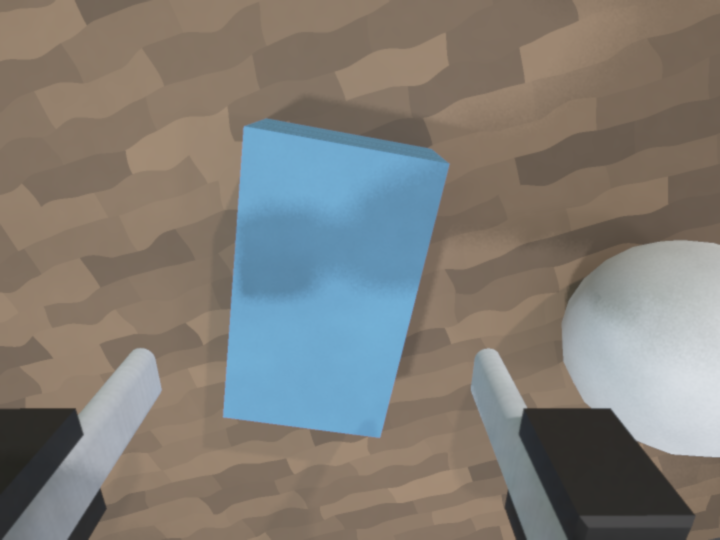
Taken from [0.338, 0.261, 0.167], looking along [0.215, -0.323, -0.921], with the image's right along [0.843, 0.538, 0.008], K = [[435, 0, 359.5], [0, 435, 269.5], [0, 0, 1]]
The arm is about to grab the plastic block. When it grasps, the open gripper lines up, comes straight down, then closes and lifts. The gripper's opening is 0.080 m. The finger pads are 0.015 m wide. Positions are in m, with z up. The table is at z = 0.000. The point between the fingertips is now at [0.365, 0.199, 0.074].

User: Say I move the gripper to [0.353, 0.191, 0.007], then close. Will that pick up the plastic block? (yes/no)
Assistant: no

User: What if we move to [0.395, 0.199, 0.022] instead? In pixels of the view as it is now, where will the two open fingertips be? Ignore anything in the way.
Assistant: [291, 324] and [501, 325]
